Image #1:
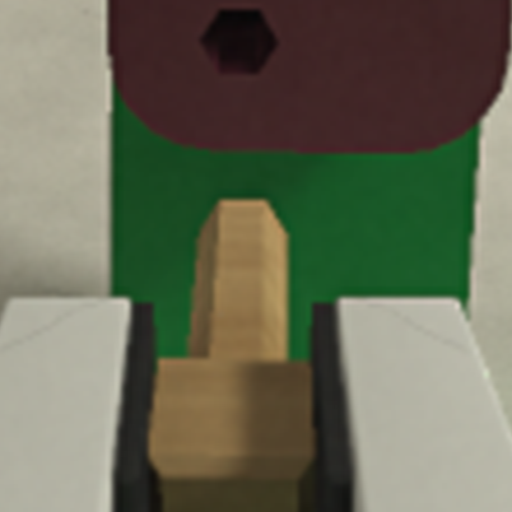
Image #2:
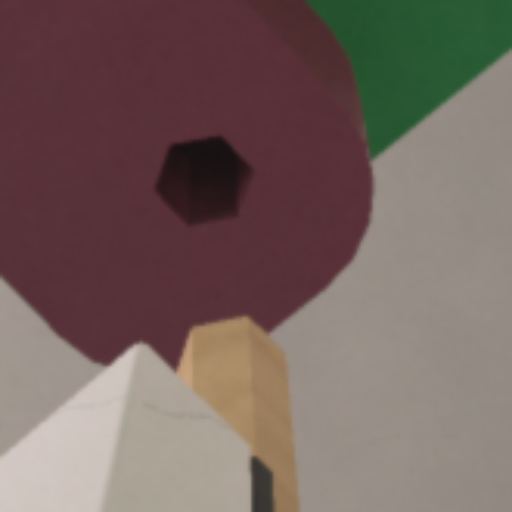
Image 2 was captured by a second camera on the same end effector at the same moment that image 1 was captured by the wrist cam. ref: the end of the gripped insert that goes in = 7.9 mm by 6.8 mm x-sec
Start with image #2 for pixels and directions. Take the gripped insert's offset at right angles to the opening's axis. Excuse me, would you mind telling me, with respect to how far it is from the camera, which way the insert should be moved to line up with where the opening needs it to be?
Farther from the camera

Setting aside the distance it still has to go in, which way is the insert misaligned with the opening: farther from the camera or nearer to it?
Nearer

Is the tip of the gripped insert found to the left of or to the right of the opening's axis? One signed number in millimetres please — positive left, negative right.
-2

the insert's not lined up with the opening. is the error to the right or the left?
to the right

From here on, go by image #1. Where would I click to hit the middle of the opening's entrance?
(238, 41)

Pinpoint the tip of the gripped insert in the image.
(242, 231)

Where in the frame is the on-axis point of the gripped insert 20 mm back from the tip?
(237, 353)

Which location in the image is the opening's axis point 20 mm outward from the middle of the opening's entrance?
(239, 115)

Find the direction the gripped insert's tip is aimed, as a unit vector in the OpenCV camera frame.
[0.03, -0.26, 0.96]

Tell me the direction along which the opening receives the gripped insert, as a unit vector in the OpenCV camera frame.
[0.00, -0.27, 0.96]

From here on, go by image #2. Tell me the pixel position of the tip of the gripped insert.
(230, 361)

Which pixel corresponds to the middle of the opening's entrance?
(204, 180)

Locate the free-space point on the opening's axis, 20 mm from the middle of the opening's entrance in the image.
(202, 278)

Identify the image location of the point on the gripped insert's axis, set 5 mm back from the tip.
(231, 397)

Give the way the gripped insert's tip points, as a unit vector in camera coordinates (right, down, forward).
[-0.02, -0.29, 0.96]

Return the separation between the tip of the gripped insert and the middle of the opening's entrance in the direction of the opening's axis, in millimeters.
38

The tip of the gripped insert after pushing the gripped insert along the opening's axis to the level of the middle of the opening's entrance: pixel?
(228, 157)

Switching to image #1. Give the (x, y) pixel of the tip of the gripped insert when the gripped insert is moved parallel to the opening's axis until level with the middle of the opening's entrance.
(240, 67)

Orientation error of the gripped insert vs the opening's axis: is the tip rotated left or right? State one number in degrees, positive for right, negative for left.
1

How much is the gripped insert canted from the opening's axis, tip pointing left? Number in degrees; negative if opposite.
-1
